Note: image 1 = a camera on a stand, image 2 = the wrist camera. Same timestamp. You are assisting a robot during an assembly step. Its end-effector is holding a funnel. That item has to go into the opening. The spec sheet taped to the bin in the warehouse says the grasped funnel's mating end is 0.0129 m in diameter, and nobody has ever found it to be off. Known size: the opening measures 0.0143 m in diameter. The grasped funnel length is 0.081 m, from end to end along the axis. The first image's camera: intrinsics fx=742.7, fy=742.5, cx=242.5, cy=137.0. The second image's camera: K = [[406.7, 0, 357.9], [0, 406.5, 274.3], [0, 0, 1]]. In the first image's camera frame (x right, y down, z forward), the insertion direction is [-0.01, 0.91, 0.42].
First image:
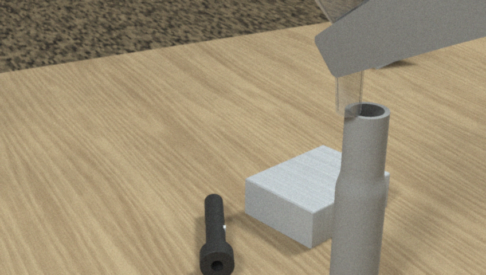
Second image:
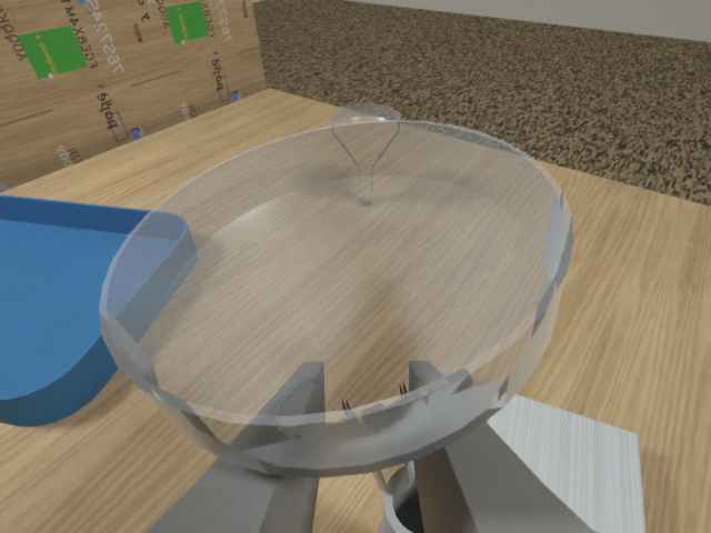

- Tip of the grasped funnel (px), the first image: [348, 111]
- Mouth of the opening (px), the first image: [367, 110]
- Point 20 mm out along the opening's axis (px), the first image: [371, 64]
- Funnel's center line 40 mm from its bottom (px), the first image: [350, 20]
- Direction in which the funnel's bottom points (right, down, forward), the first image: [0.05, 0.84, 0.53]
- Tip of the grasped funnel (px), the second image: [394, 473]
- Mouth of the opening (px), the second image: [421, 502]
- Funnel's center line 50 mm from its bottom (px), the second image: [364, 360]
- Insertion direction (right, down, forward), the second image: [0.02, 0.74, 0.68]
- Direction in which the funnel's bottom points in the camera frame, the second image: [0.16, 0.73, 0.67]
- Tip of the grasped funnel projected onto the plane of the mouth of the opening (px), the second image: [394, 475]
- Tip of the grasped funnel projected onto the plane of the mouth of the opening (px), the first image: [348, 113]
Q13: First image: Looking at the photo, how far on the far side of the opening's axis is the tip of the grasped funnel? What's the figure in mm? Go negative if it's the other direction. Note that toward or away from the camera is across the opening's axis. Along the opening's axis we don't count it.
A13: -4.5
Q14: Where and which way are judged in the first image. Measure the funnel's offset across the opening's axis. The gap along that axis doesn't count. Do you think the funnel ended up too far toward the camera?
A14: Yes
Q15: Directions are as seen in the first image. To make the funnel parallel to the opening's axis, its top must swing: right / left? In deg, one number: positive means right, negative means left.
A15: 2
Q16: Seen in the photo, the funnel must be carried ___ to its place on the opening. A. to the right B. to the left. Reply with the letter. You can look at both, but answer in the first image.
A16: A
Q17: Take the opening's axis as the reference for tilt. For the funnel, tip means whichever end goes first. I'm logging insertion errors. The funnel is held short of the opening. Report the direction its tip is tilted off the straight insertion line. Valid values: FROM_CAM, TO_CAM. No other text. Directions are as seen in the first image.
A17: FROM_CAM
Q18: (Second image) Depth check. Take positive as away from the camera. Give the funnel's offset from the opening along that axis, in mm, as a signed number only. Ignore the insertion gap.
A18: +4.6
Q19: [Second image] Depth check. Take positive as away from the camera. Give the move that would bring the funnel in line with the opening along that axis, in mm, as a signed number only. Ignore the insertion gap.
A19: -4.6
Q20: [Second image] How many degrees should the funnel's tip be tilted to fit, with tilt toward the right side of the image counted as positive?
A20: -8°
